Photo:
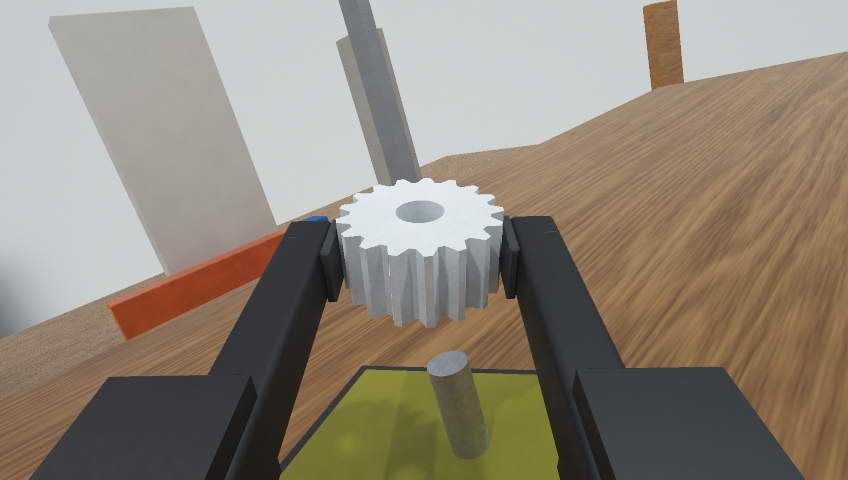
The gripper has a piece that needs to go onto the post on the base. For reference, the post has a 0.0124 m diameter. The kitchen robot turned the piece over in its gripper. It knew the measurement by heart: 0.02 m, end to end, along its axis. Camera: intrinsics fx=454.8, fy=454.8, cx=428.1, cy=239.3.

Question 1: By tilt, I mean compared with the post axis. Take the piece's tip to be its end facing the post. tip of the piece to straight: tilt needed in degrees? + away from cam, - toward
-15°
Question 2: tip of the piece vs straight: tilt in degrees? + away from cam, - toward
+15°
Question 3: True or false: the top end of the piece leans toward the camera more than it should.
True
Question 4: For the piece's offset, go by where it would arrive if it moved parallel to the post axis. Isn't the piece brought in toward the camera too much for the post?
No
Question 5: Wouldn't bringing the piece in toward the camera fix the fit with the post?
Yes
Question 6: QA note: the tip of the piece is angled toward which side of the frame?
Left
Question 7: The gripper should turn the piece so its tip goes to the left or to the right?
So the tip goes to the right.
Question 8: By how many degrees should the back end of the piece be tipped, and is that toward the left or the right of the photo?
11°, toward the left.
